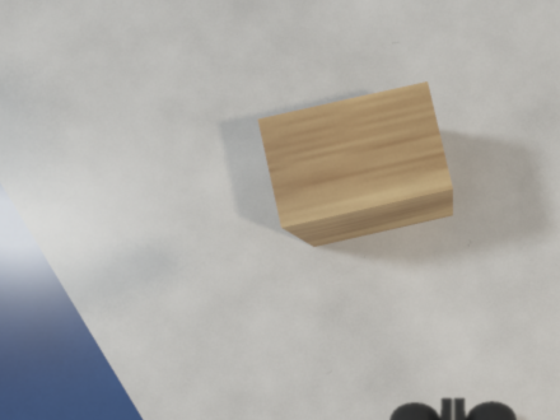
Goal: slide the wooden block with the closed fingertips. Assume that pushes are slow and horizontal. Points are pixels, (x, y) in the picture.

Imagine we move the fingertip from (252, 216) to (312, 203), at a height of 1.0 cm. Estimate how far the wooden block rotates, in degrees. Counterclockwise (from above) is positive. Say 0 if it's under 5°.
0
